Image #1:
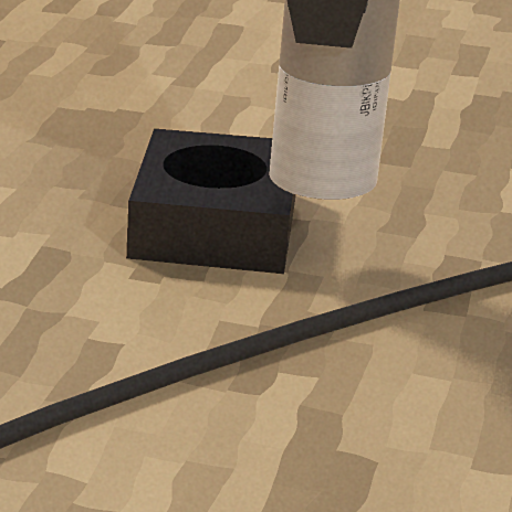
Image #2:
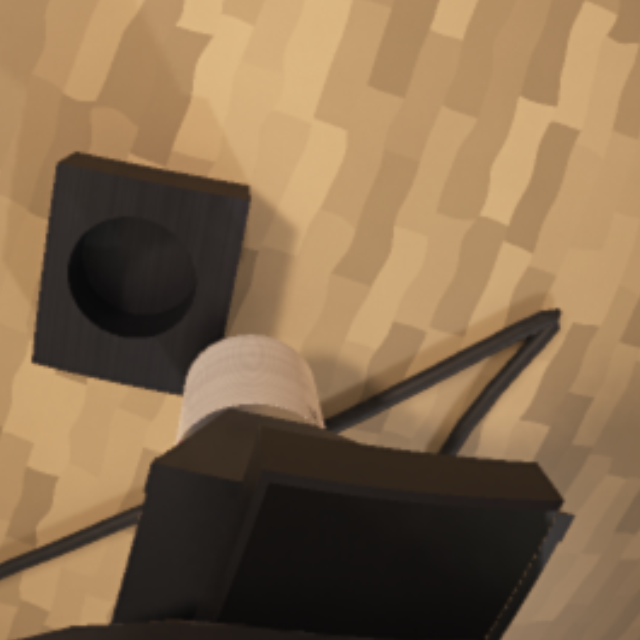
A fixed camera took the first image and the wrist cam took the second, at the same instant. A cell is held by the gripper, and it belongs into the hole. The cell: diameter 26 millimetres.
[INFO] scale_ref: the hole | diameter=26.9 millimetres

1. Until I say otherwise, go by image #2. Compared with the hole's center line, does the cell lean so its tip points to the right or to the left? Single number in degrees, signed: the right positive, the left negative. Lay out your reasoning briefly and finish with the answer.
Tip at (250, 391)
10 mm back along its center line: (250, 414)
If it were straight, that would be at (250, 415)
The difference has a component of 0.1 px to the right
At about 5.3 px/mm, that's 0.1 / 5.3 = 0.0 mm
Its back end leans asin(0.0 / 10) = 0° that way
Answer: 0

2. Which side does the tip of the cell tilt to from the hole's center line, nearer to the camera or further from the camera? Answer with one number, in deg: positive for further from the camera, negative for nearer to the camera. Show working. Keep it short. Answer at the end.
If it were straight, the cell would be seen about 28° from end-on
It's seen about 28° from end-on
Its back end leans 28 - 28 = 0°
Answer: 0

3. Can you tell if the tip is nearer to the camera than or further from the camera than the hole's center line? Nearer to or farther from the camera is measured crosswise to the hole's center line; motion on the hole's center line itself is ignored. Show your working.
Image #2: tip at (250, 391), hole at (131, 279)
Image #1: tip at (322, 177), hole at (214, 166)
Let g be the gap along the axis, d the offset away from image #2's camera, and s the offset to the right in image #2
s ≈ 27.8 mm
In image #2 it looks 10.9 mm out along the axis: 0.36 g + 0.9 d - 0.25 s = 10.9
In image #1 it looks -1.5 mm out along the axis: 0.91 g - 0.41 d - 0.03 s = -1.5
Solving: g = 7.0 mm, d = 17.1 mm
Answer: further
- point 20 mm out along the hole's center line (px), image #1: (219, 94)
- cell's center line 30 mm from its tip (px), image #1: (335, 62)
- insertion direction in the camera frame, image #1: [0.01, 0.87, 0.50]
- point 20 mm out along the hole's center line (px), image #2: (113, 314)
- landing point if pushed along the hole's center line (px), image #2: (249, 375)
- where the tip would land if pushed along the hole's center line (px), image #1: (320, 204)

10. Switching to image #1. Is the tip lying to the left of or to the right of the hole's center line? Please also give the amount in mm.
right, 27.0 mm

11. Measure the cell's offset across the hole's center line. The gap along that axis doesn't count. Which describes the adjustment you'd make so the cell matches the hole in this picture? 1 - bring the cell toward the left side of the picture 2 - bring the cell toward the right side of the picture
1

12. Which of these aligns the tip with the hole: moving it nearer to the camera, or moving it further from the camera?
further

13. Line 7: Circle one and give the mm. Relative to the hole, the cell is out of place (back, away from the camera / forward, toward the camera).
Forward, toward the camera, 18.2 mm
